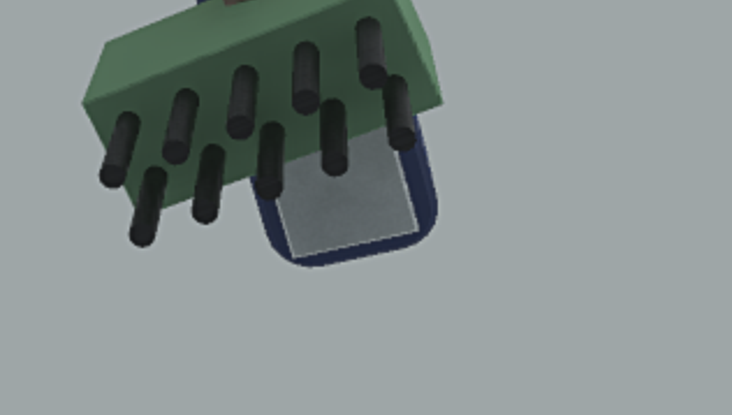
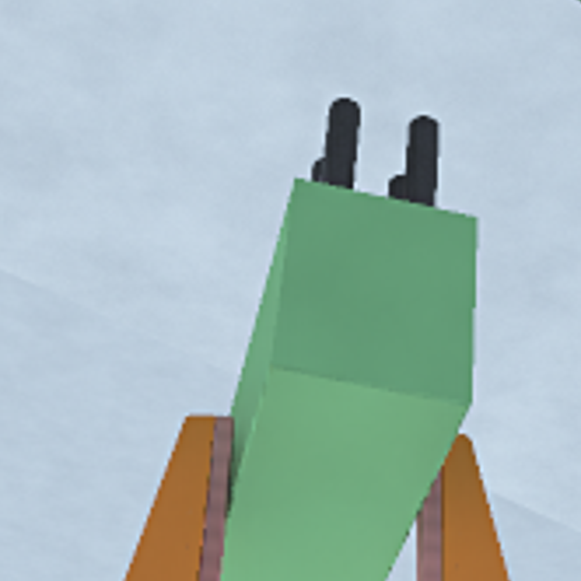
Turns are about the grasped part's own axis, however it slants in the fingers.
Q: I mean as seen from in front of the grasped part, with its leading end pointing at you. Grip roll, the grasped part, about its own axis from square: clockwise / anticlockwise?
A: anticlockwise
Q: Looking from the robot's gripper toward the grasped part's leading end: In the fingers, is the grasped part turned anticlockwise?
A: no
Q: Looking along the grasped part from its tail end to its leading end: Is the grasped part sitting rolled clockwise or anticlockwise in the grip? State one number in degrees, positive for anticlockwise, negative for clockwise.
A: -8
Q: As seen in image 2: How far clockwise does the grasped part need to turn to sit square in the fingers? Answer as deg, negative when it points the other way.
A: -8
